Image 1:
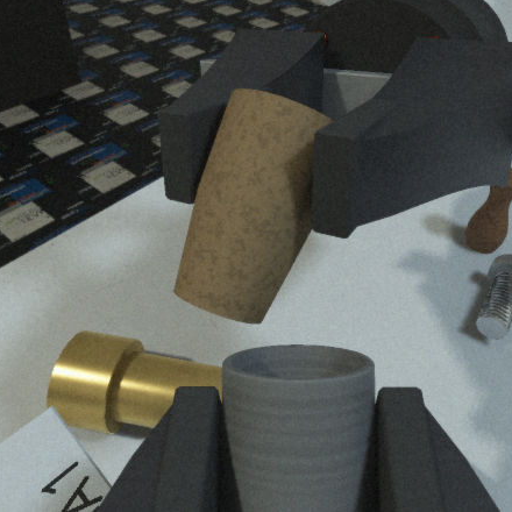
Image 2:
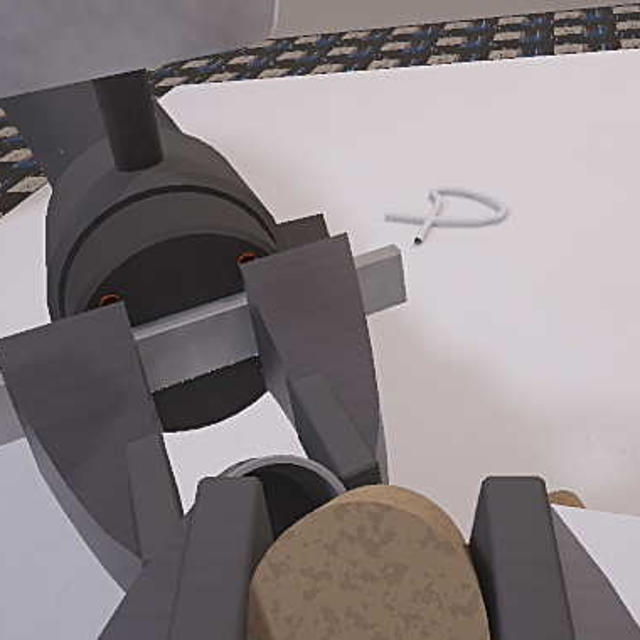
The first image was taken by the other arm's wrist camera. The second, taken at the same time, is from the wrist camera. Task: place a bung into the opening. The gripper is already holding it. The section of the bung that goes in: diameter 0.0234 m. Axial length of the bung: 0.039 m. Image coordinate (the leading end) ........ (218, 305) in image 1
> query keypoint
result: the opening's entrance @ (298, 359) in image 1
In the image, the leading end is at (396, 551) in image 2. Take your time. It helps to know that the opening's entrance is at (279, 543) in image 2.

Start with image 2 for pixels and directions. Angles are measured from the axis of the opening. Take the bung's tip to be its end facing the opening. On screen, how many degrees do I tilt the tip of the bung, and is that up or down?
8°, down
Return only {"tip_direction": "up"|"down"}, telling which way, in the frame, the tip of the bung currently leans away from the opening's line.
{"tip_direction": "up"}
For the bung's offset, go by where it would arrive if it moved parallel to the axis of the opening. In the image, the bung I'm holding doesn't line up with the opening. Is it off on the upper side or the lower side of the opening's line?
lower
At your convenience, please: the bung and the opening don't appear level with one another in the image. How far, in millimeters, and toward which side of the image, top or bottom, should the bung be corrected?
Toward the top, 0.8 mm
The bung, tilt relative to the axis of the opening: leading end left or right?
right
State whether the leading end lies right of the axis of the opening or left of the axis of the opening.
right
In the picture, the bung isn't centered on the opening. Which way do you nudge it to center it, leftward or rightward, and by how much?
Leftward, 16.9 mm
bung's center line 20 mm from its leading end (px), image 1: (255, 208)
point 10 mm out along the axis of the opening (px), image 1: (298, 301)
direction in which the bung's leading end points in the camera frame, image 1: [-0.35, 0.93, -0.09]
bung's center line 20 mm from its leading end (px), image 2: (382, 586)
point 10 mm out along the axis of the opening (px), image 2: (285, 547)
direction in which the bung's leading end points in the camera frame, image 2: [0.11, 0.28, 0.95]
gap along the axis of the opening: 8.4 mm
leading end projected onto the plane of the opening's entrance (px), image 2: (383, 547)
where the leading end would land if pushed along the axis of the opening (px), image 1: (217, 350)
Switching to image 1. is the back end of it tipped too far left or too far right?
right
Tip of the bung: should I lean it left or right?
Right.
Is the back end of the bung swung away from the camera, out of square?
No
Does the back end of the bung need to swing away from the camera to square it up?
Yes
